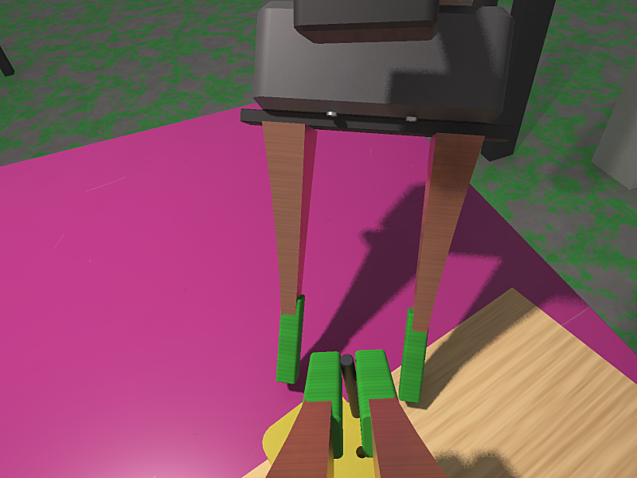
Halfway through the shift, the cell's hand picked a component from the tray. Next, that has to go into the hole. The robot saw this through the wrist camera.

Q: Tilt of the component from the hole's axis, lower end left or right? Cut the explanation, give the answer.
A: Right
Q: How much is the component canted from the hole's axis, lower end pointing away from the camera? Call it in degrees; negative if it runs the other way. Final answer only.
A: 0
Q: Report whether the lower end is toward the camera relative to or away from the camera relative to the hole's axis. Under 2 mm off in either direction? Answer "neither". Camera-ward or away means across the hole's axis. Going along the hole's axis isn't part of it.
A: Away
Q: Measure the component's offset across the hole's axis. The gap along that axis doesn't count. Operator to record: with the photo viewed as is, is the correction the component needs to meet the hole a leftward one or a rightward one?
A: Rightward
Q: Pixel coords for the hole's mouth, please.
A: (361, 452)
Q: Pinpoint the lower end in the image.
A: (357, 412)
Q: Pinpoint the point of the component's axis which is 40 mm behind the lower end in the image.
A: (346, 360)
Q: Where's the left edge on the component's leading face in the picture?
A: (351, 413)
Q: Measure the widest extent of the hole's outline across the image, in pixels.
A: 12 px
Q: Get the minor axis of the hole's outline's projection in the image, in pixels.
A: 12 px
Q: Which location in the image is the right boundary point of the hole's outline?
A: (367, 452)
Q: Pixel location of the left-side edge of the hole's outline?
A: (355, 452)
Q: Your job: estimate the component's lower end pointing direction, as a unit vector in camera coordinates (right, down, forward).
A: [0.14, 0.68, 0.71]
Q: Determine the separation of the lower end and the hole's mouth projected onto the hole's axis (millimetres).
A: 33.3 mm
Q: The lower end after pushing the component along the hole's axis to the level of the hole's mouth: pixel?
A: (358, 445)
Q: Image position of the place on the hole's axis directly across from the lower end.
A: (361, 420)
